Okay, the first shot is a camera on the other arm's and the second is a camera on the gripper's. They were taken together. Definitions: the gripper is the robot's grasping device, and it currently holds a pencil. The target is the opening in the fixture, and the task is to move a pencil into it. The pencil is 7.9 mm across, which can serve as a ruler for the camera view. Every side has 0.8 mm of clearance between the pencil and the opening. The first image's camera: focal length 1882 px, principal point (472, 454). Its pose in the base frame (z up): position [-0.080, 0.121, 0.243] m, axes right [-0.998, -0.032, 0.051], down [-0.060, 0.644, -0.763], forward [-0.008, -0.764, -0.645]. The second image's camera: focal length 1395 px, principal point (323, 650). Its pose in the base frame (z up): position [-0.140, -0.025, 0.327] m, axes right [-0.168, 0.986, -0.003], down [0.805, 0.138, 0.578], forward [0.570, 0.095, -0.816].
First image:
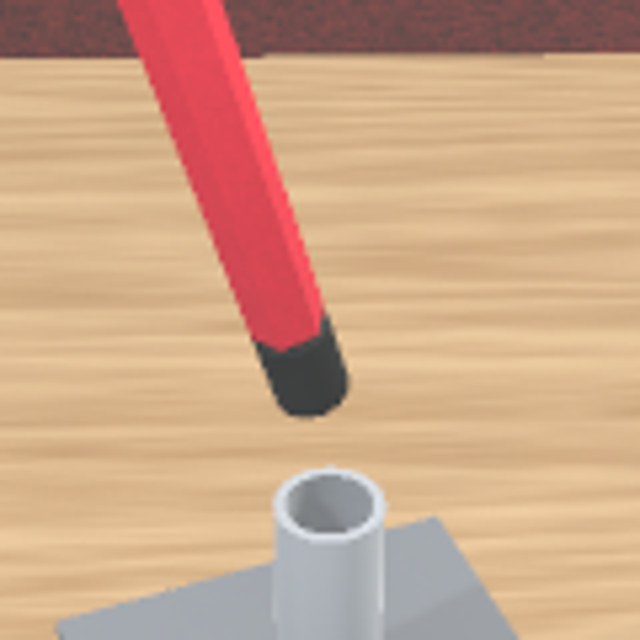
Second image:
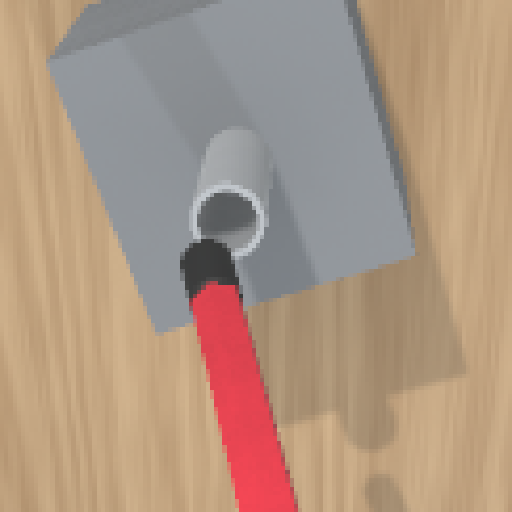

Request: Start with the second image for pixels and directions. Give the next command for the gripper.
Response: Tilt the pencil's tail end 14 deg left and 11 deg towards the camera, pivoting on its leading end. Shift the pencil 2.2 mm right and 2.0 mm towards the camera. Then slide it straight in.
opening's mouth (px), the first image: (329, 504)
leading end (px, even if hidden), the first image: (314, 393)
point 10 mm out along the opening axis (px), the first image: (329, 431)
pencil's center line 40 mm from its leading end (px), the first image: (209, 109)
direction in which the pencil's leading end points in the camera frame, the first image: [0.16, 0.59, 0.79]
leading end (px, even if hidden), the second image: (205, 259)
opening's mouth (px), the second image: (227, 221)
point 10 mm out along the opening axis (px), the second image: (224, 243)
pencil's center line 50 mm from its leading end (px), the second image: (261, 479)
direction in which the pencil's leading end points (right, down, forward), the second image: [-0.20, -0.74, 0.64]
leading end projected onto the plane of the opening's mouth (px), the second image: (211, 230)
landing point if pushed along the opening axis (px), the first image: (314, 488)
